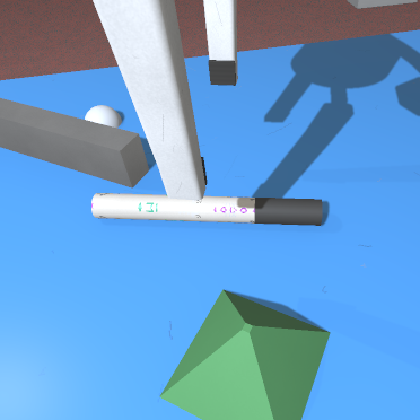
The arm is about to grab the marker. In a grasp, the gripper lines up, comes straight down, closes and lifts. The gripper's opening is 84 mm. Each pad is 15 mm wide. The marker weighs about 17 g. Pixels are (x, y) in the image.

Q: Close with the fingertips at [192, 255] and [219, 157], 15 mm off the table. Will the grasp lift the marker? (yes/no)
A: no
